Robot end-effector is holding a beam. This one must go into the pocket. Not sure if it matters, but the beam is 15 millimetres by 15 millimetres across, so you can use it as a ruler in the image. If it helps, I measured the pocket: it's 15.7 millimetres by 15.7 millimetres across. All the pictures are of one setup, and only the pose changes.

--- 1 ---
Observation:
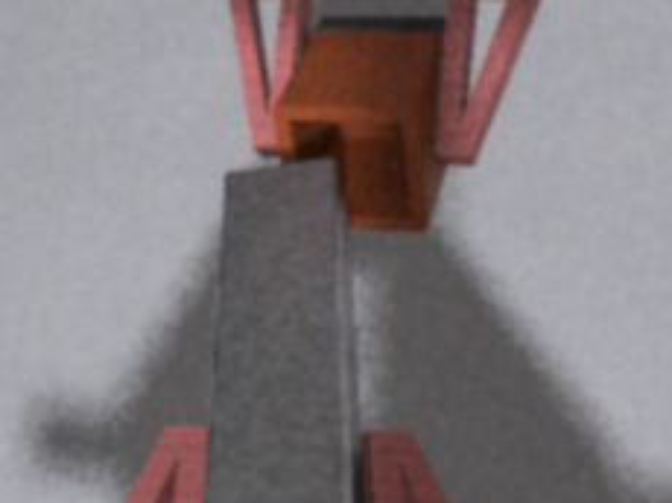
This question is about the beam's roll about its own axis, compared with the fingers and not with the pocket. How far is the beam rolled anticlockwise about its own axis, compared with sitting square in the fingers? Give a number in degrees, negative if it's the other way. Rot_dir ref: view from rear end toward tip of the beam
9.1
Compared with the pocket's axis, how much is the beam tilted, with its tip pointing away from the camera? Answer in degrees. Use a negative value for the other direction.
5.1
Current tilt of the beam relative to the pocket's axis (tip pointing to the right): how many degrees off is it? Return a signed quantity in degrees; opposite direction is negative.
-14.4
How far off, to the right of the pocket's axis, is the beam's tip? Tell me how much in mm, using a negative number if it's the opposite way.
-5.5
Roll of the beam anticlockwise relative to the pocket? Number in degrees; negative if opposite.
1.2
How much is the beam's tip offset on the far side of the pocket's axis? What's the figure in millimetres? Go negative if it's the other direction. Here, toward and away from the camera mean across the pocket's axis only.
2.6
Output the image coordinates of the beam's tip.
(288, 210)
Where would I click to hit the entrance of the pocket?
(350, 169)
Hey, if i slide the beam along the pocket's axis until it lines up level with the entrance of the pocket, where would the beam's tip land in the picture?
(308, 167)
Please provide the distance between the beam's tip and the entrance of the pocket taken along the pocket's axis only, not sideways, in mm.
10.3 mm

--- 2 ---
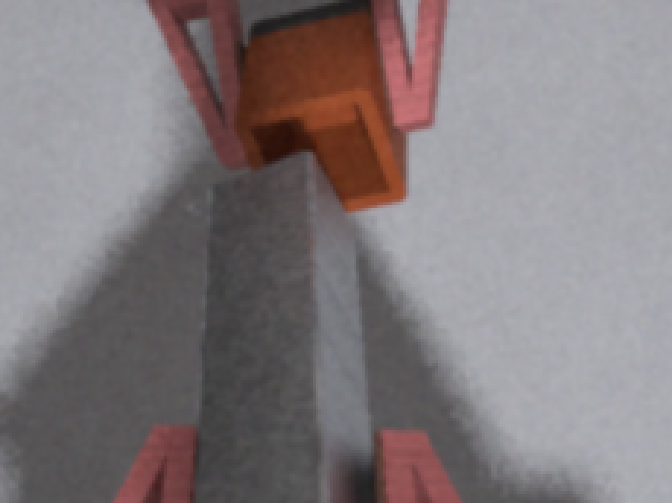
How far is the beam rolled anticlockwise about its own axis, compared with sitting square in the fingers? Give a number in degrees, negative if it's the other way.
24.6
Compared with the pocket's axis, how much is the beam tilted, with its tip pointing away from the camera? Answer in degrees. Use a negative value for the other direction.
1.9
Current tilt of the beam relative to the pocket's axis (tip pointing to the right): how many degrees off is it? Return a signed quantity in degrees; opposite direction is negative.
-4.8
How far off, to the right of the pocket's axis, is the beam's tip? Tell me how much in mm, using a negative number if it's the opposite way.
-4.4
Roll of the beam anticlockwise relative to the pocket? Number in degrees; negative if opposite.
6.1
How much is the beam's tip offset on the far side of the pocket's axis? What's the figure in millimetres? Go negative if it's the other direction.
-0.8
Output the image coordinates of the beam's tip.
(282, 210)
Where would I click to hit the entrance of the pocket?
(320, 159)
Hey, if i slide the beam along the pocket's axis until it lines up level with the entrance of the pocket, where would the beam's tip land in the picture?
(289, 152)
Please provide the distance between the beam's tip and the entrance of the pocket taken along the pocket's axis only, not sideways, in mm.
13.4 mm

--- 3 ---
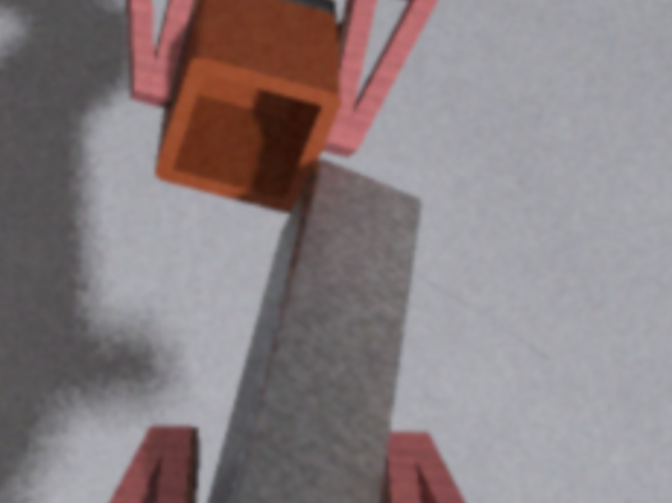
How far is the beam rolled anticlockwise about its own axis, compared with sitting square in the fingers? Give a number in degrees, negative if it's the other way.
-21.0
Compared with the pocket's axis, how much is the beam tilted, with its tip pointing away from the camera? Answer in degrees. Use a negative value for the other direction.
1.5
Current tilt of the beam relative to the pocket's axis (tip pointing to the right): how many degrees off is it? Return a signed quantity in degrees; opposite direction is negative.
8.6
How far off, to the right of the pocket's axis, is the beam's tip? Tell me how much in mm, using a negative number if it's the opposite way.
13.5
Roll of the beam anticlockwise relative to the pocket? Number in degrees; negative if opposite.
-3.2
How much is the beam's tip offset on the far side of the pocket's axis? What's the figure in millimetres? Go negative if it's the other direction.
12.1
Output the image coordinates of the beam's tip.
(349, 220)
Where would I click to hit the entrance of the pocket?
(245, 138)
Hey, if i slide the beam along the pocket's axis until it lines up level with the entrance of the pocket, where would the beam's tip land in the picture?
(349, 213)
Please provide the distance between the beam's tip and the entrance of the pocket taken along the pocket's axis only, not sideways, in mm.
1.5 mm

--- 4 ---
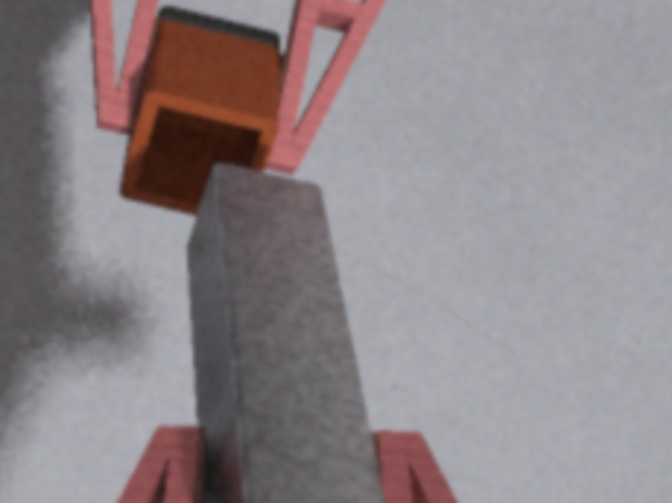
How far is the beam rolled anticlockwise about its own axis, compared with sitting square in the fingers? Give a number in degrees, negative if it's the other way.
-17.3
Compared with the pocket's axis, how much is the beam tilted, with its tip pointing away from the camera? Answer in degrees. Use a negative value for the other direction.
2.2
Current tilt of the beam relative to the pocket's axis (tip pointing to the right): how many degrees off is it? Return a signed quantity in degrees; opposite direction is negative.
-5.4
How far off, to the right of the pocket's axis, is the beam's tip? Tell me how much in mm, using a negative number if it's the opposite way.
8.3
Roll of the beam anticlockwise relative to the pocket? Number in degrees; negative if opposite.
-1.1
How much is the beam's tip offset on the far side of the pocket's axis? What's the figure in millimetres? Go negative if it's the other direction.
-5.4
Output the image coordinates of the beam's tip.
(253, 219)
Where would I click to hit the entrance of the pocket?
(197, 160)
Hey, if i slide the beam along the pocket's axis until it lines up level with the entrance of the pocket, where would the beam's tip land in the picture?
(256, 134)
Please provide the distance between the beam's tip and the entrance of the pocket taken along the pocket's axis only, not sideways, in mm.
20.4 mm
